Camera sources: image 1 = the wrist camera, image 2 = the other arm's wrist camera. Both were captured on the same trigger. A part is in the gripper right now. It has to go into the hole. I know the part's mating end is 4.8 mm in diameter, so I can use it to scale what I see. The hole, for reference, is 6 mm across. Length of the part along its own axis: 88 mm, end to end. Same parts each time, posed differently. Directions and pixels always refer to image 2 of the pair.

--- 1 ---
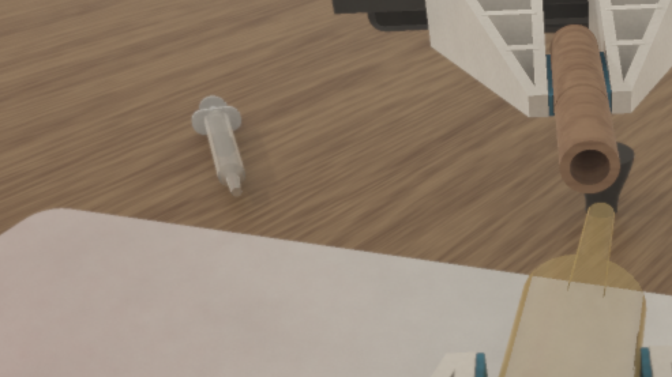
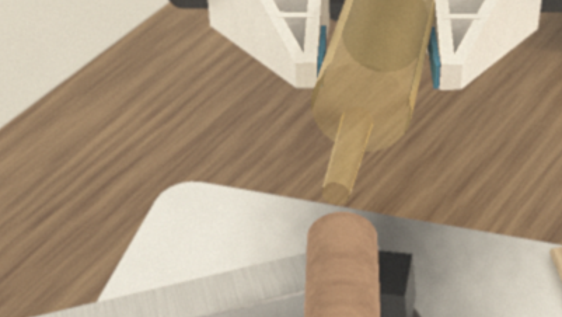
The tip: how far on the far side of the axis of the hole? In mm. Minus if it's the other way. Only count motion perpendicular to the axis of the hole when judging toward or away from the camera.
1
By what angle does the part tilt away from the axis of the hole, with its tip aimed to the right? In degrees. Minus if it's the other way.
-10.4
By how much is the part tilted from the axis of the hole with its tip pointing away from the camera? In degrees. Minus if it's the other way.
-0.5
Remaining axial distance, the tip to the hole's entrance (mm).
11 mm

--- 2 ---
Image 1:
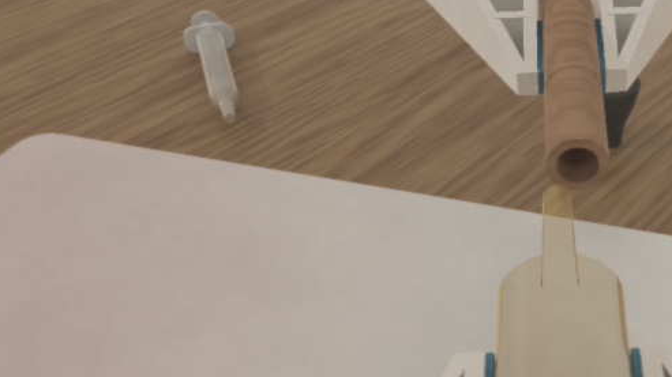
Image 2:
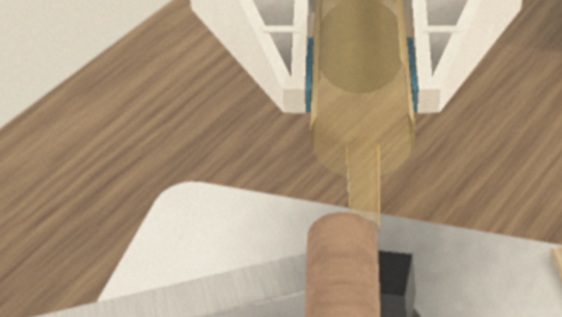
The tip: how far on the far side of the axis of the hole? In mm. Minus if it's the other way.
2
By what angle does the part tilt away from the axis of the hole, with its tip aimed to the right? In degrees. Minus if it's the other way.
0.0
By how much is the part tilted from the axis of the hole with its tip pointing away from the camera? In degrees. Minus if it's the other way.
0.0
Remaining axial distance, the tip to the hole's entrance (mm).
4 mm

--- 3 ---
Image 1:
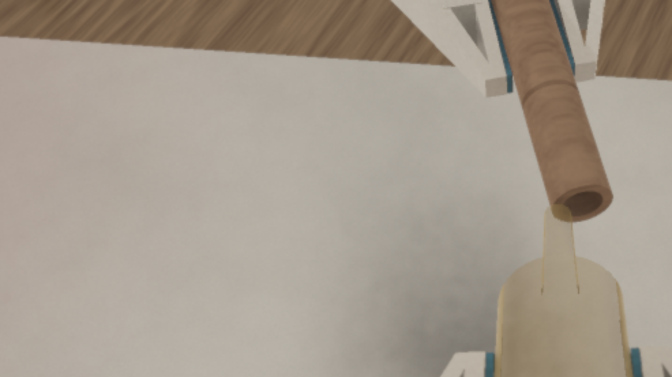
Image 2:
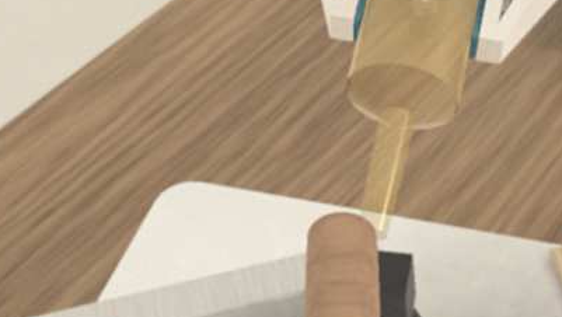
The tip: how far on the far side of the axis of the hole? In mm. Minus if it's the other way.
0
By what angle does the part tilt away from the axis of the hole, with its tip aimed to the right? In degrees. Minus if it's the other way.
-12.5
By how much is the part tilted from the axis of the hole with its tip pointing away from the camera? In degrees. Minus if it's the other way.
23.8
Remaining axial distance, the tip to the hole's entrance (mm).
1 mm

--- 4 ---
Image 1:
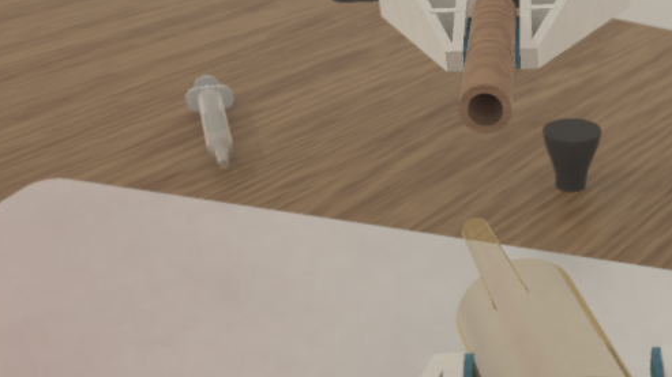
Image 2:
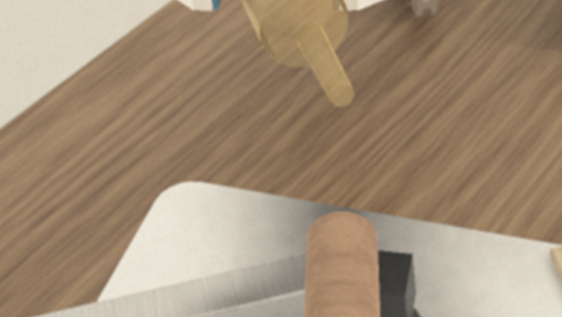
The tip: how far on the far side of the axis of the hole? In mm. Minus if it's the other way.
1
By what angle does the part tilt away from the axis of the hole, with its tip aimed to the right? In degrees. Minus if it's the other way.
17.9
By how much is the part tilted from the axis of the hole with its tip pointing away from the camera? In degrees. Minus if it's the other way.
1.8
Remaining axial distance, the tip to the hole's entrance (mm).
34 mm
